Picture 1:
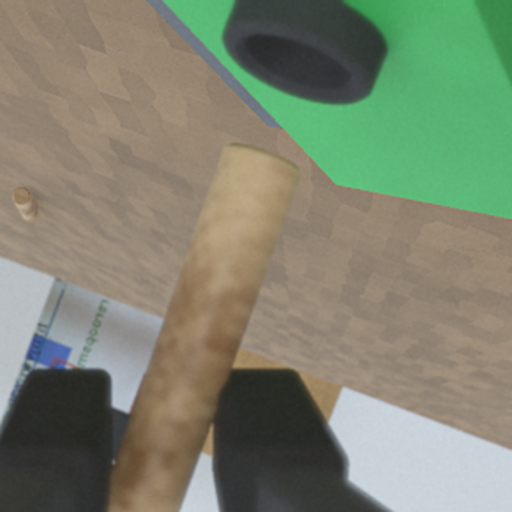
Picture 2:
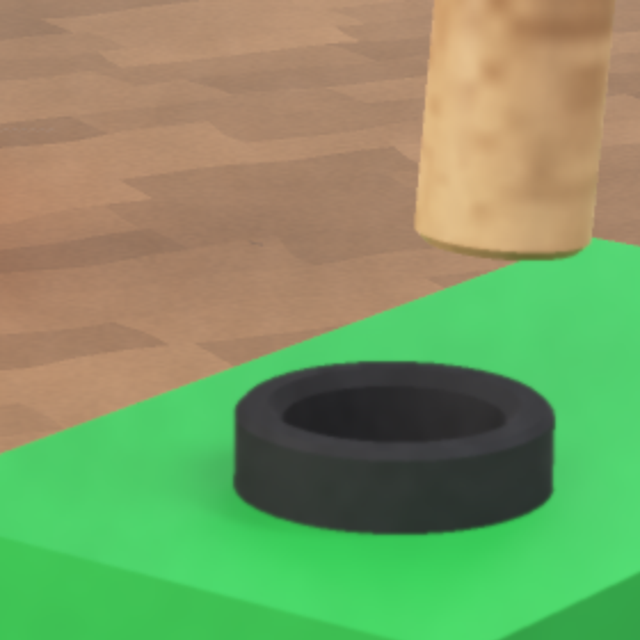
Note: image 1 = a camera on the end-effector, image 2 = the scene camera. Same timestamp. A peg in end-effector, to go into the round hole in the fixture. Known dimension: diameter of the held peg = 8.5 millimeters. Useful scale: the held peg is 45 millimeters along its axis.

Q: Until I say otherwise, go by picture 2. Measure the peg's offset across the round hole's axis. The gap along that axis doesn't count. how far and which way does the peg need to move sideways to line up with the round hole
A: 5.0 mm left
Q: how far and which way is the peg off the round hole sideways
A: 5.0 mm right
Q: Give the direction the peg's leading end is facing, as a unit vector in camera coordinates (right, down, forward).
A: [-0.06, 0.95, 0.30]
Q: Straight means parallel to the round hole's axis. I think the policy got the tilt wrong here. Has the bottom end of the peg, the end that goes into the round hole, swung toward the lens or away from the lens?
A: toward
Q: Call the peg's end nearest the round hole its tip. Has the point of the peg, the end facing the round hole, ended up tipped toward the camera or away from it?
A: Toward the camera
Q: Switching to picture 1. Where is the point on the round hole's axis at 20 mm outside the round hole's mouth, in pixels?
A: (218, 263)
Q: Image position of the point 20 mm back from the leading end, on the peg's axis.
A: (198, 342)
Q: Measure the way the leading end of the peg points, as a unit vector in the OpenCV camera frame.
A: [0.33, -0.93, -0.14]
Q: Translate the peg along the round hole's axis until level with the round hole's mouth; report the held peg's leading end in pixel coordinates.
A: (290, 88)
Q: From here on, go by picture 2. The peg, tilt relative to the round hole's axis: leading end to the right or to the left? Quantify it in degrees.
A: 4 deg left
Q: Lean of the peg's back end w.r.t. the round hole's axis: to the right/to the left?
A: right
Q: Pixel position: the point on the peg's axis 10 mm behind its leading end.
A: (521, 36)
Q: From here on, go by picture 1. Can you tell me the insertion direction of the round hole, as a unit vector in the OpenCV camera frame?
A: [0.36, -0.93, -0.05]
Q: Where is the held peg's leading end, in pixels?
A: (264, 157)
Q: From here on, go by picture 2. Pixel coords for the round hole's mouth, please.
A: (394, 404)
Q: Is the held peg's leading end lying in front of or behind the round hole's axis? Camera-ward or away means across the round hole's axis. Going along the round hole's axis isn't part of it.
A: behind
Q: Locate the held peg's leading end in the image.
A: (501, 244)
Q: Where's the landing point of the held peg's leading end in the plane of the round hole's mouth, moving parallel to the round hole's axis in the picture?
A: (497, 392)
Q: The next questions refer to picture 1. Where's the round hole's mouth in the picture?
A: (294, 68)
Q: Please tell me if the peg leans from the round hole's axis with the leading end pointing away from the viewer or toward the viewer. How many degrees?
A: 5 deg toward
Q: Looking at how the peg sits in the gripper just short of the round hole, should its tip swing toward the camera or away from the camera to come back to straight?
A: Its tip should swing 5° away from the camera.
